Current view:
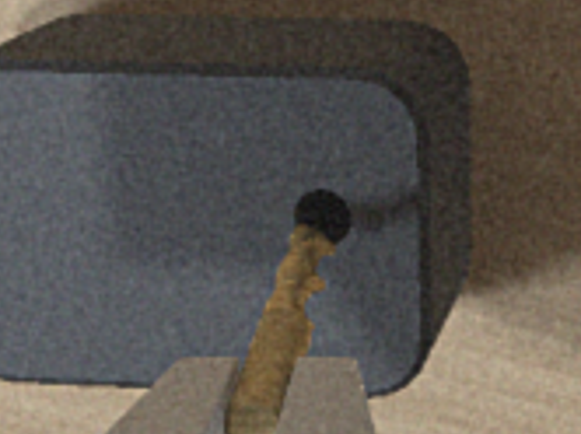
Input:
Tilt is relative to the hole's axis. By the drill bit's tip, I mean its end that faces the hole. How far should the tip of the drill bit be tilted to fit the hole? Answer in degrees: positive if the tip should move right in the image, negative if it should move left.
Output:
+7°

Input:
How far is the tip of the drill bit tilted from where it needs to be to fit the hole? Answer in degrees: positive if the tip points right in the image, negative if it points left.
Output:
-7°

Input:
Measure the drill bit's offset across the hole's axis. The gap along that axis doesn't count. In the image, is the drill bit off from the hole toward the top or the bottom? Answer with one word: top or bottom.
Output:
bottom

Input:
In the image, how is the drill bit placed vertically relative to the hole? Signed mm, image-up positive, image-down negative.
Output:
-1 mm
